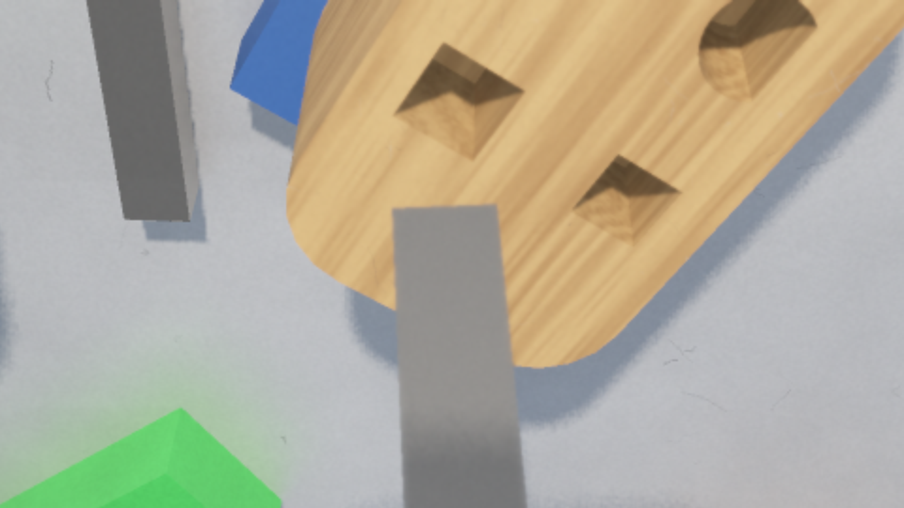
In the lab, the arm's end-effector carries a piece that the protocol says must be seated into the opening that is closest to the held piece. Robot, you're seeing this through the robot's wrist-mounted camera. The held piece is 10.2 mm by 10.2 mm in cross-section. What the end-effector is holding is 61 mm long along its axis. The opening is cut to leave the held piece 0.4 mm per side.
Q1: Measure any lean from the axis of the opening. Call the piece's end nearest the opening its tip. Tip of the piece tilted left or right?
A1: Left

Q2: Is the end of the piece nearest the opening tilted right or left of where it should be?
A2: left

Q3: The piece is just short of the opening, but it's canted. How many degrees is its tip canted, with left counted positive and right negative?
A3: +4.6°

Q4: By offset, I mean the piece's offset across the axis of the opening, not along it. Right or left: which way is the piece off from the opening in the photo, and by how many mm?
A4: Left, 1 mm

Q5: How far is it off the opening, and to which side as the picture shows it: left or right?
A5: 1 mm to the left

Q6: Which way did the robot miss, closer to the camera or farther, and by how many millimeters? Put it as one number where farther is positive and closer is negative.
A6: -1 mm

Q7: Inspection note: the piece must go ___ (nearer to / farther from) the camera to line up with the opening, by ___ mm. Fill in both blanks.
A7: Farther from, 1 mm

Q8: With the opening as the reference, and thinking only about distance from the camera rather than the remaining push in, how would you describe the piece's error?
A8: Closer to the camera than the target

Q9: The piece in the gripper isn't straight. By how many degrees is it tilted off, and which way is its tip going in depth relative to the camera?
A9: 7.8°, tip toward the camera

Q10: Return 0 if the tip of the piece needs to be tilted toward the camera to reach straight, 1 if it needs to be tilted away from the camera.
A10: 1

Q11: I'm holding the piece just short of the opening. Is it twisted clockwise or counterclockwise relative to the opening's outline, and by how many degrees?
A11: Counterclockwise, 32.7 degrees.

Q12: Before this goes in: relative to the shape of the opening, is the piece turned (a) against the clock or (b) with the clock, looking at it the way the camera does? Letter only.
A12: a
